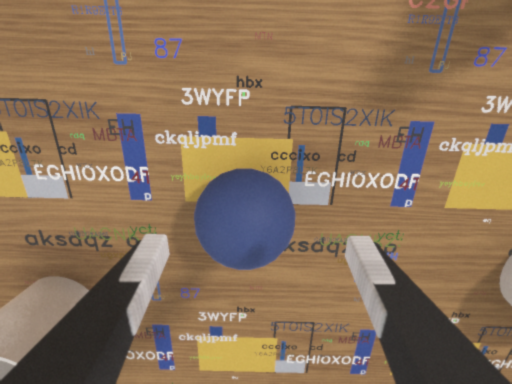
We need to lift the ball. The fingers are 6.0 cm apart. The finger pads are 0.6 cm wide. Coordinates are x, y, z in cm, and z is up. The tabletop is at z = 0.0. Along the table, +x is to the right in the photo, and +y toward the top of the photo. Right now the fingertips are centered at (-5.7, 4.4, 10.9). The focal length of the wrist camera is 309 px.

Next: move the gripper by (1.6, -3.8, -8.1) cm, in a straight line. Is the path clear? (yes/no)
no

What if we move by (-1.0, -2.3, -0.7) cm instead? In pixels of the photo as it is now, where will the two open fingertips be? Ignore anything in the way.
(154, 282) and (308, 284)

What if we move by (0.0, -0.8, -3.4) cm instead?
(190, 216) and (324, 217)
